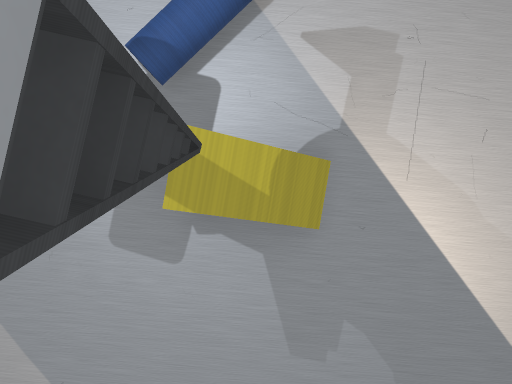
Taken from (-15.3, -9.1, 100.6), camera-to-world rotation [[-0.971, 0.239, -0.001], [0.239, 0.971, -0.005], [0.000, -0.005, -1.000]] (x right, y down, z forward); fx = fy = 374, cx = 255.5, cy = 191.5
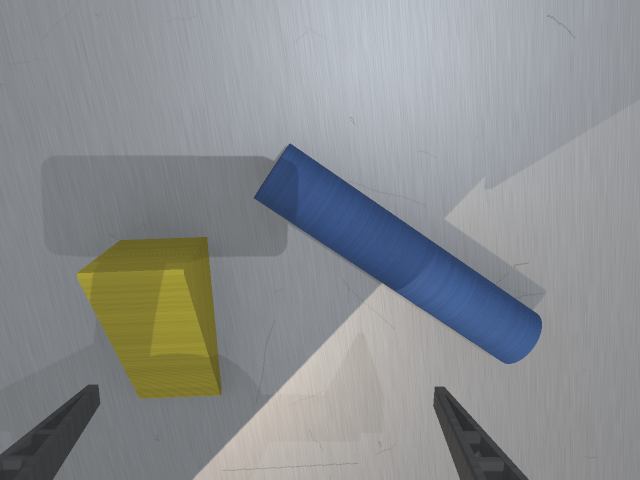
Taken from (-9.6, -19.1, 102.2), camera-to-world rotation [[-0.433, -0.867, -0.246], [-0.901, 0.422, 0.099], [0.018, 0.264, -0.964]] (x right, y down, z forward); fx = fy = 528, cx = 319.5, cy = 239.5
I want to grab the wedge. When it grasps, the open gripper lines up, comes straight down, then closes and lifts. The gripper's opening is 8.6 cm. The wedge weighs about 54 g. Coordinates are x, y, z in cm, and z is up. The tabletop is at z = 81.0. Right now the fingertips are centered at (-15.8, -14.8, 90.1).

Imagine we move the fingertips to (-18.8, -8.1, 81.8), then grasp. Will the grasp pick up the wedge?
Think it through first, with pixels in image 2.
Open fingertips: (76, 405) and (274, 406)
Their height above the table: 0.8 cm
Way in: clear.
Between the pads: nothing. They close 0.4 cm short of it.
Answer: No.

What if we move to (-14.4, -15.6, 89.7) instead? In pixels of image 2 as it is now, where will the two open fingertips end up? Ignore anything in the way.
(99, 328) and (435, 331)

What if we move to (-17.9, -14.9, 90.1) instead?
(144, 454) and (466, 455)

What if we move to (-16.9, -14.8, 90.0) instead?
(122, 424) and (448, 425)

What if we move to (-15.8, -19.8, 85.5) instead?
(282, 259) and (540, 262)
